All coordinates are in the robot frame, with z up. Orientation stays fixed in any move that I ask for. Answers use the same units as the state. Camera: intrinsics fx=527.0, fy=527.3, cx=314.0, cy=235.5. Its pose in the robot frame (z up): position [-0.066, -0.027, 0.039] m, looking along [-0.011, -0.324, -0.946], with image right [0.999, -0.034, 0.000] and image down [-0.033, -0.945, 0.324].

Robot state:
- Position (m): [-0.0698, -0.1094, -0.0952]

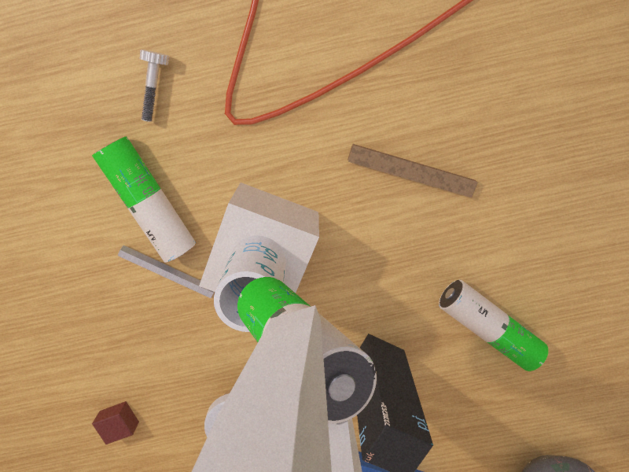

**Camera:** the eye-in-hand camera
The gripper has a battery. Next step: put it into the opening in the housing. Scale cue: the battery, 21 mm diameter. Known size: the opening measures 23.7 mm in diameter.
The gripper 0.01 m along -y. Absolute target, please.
[-0.0698, -0.1194, -0.0952]
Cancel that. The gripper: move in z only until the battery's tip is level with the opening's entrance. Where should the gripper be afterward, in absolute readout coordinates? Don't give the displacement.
[-0.0698, -0.1094, -0.1198]
